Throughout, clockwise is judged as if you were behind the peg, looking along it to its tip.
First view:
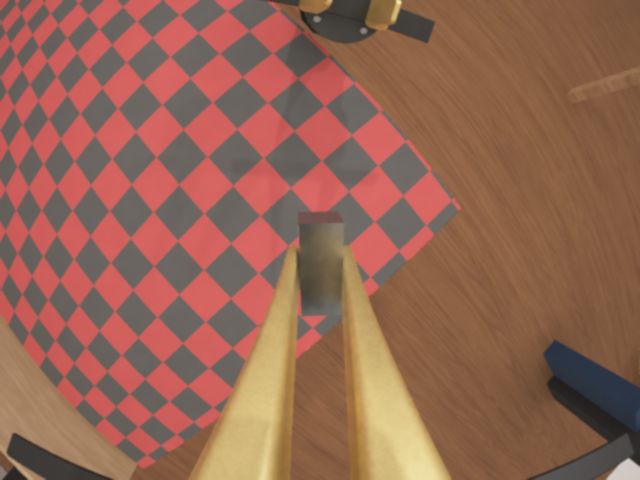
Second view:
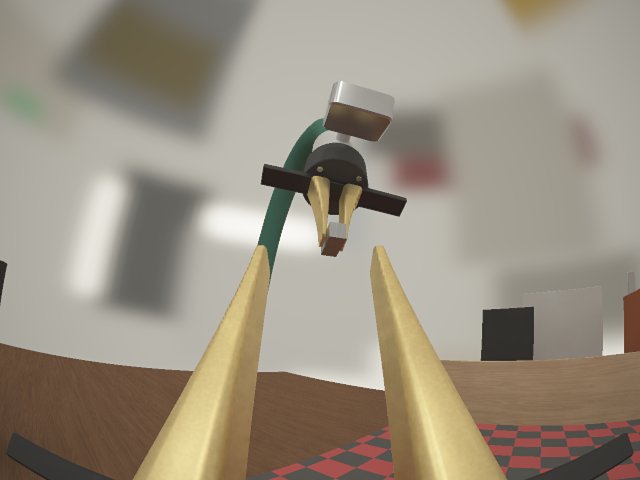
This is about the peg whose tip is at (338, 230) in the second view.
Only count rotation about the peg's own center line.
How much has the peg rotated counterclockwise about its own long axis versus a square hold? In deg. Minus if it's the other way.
-5
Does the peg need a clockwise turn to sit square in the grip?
no
